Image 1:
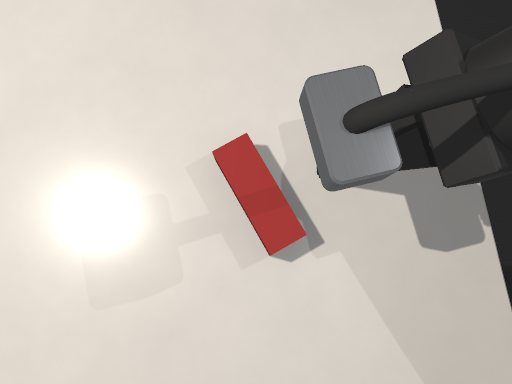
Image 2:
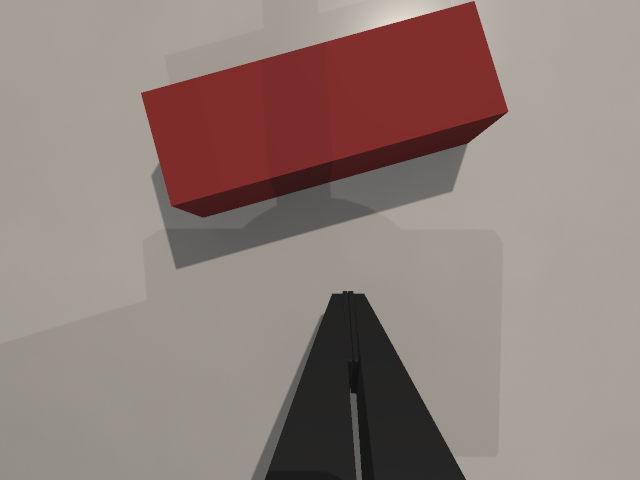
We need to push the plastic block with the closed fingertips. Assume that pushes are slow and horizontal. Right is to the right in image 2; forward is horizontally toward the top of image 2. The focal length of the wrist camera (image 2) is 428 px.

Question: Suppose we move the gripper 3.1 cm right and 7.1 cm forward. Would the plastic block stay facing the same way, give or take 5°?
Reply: No.

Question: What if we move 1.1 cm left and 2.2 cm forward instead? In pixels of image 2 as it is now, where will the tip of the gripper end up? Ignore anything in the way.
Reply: (316, 245)
